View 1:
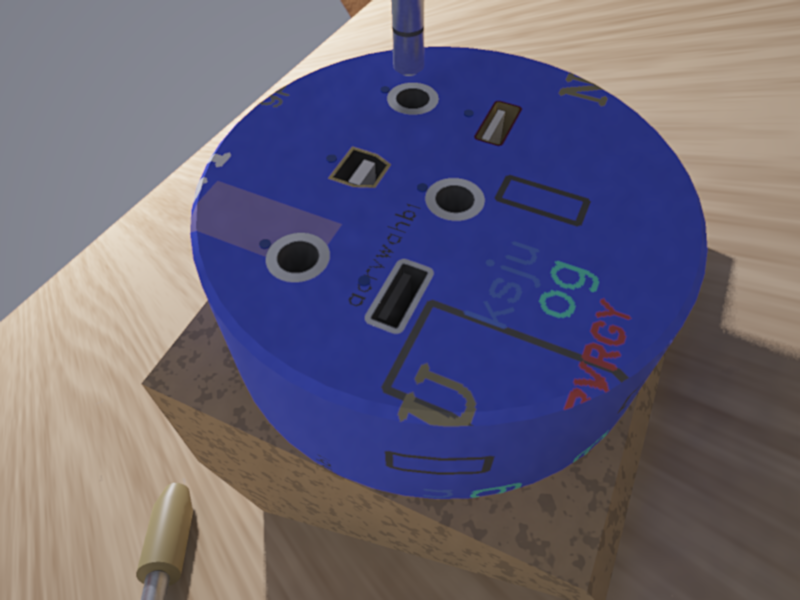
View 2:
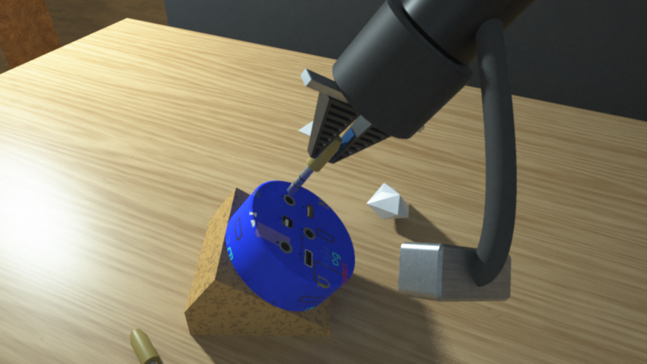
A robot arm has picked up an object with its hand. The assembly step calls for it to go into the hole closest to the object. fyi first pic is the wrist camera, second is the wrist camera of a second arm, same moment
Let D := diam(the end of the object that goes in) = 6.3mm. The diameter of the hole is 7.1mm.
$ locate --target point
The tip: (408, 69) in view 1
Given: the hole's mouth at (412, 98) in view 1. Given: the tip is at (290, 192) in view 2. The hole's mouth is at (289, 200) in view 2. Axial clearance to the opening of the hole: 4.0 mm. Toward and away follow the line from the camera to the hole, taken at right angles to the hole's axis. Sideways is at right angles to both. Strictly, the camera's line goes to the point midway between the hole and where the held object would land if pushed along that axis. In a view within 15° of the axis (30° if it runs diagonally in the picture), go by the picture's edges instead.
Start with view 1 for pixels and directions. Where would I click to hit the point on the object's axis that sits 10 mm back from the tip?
(408, 23)

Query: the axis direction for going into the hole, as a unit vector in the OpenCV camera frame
[0.00, 0.59, 0.81]

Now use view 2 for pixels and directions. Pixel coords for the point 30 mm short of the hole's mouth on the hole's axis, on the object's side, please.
(313, 174)

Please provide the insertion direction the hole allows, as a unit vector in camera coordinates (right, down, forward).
[-0.60, 0.63, 0.50]

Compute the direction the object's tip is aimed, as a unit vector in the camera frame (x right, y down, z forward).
[-0.58, 0.64, 0.51]

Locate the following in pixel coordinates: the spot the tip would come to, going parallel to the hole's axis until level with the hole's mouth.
(287, 195)

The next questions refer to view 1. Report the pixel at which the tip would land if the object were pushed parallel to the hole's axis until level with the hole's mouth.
(408, 86)

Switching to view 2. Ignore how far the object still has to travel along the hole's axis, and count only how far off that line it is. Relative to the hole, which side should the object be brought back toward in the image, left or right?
Right

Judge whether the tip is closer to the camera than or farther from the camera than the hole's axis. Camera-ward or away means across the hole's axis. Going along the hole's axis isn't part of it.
farther

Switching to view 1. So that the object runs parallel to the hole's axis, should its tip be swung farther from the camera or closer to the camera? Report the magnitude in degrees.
1 degree farther
